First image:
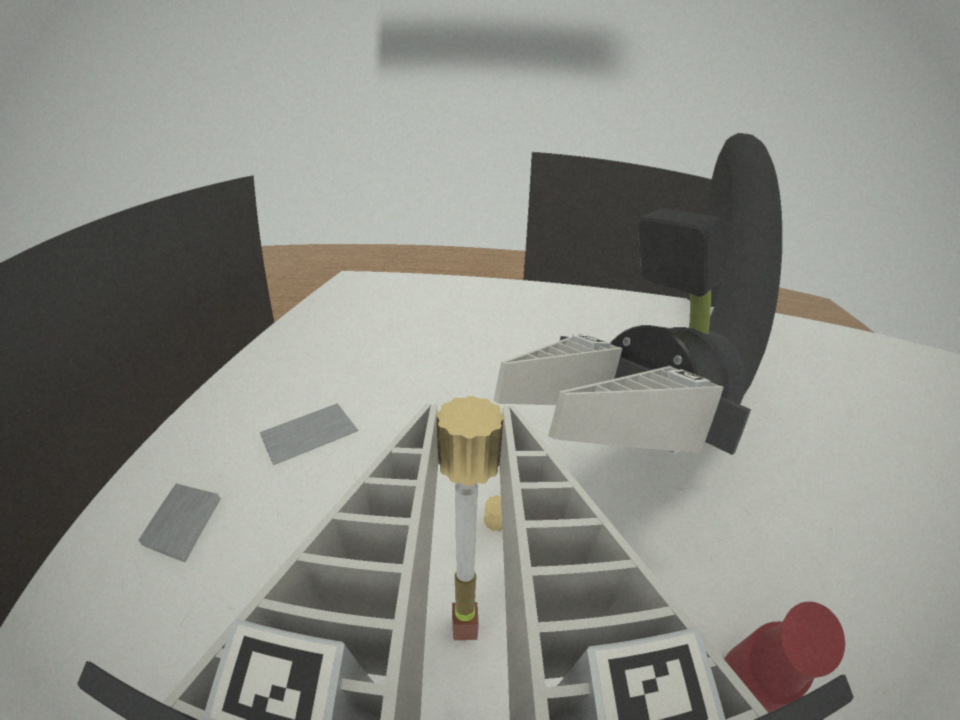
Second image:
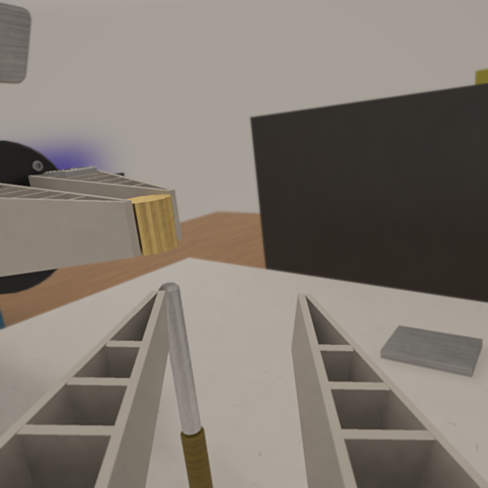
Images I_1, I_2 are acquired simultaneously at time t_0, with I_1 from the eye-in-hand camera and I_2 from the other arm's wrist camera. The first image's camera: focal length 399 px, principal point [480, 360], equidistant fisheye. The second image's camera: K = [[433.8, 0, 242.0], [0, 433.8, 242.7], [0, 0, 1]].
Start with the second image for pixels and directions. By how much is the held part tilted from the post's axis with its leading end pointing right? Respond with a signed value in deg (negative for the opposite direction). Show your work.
Leading end at [152, 248]
10 mm back along its center line: [148, 219]
If it were straight, that would be at [148, 219]
The difference has a component of 0.0 px right
At about 3.06 px/mm, that's 0.0 / 3.06 = 0.0 mm
Its rear end leans asin(0.0 / 10) = 0° that way
Final answer: 0
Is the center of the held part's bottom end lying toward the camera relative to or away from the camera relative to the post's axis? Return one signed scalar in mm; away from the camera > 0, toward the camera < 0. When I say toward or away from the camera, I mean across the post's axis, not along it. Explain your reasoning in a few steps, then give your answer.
The second image: leading end at [152, 248], post at [168, 284]
The first image: leading end at [469, 462], post at [466, 483]
Let g be the gap along the axis, d the offset away from the second image's camera, and s the offset to the right in the second image
s ≈ -3.1 mm
In the second image it looks 13.0 mm out along the axis: 0.95 g + 0.31 d = 13.0
In the first image it looks 5.9 mm out along the axis: 0.67 g - 0.53 d + 0.52 s = 5.9
Solving: g = 13.0 mm, d = 2.2 mm
Final answer: +2.2
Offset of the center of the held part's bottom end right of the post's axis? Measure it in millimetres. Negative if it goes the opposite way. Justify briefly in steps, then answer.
Leading end at [152, 248], post at [168, 284]
Gap along the axis ≈ 13.0 mm
Pushed straight on, it lands at [158, 284]
Its miss has a component of 9.1 px left
Scale that way ≈ 2.95 px/mm
Offset = 9.1 / 2.95 = 3.1 mm
Final answer: -3.1
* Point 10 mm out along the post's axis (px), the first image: [466, 461]
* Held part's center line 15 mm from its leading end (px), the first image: [470, 421]
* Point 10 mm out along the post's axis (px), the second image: [163, 256]
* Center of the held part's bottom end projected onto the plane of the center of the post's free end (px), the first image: [468, 493]
